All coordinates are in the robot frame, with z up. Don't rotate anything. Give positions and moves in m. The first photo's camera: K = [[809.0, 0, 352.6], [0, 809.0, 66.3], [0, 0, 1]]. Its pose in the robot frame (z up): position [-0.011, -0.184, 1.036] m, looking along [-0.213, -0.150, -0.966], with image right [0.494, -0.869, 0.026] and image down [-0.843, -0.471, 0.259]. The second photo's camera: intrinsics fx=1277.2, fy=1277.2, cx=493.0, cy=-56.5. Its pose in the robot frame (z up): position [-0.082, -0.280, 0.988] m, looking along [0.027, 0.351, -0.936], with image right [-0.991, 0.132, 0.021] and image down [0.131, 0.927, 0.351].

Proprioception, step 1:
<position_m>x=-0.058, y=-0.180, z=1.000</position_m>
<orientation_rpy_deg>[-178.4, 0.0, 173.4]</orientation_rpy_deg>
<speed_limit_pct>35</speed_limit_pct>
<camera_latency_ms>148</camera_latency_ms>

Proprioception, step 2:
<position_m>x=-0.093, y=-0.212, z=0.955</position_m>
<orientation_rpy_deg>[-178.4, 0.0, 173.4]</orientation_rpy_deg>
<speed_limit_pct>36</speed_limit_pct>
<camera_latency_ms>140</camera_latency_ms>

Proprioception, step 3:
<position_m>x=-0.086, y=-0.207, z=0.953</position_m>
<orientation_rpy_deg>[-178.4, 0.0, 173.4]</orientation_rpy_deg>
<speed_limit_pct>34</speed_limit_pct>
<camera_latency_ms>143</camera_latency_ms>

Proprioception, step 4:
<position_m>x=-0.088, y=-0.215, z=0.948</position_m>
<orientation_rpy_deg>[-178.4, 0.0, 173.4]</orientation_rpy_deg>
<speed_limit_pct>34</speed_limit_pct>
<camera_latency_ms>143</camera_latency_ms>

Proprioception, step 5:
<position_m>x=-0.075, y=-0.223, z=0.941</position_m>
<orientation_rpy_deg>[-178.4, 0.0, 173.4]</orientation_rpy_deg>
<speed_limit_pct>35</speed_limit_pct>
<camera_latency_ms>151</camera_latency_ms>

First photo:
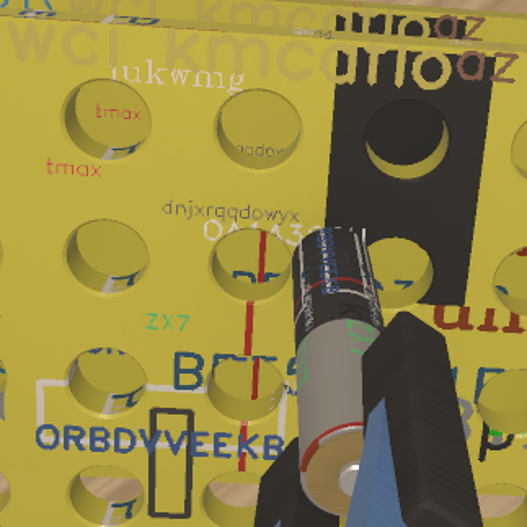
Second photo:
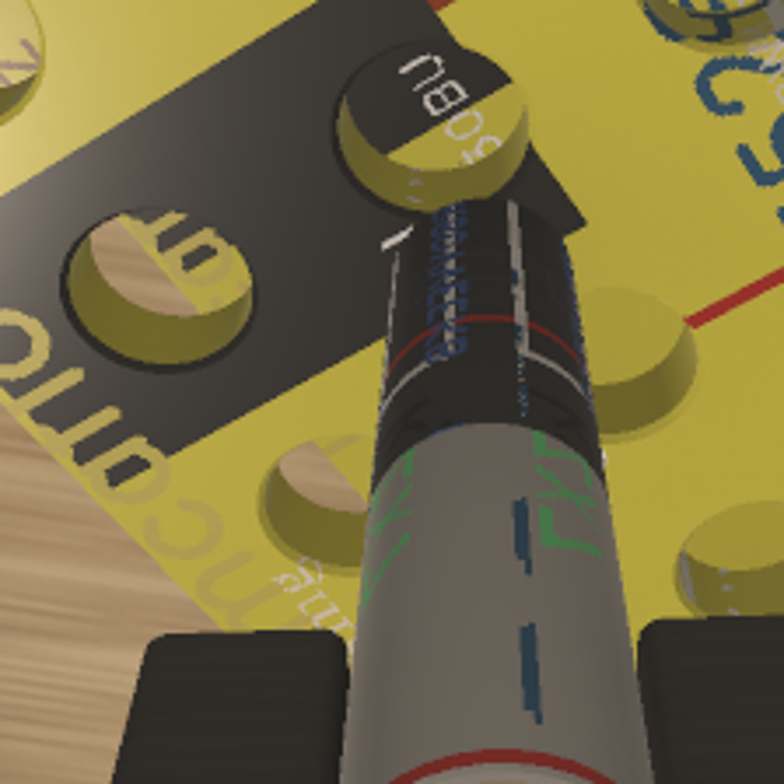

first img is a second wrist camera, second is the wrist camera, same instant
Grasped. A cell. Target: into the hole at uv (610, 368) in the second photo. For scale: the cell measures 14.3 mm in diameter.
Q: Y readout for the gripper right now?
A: -0.223 m
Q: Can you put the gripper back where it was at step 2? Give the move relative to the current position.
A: x=-0.018, y=0.011, z=0.014
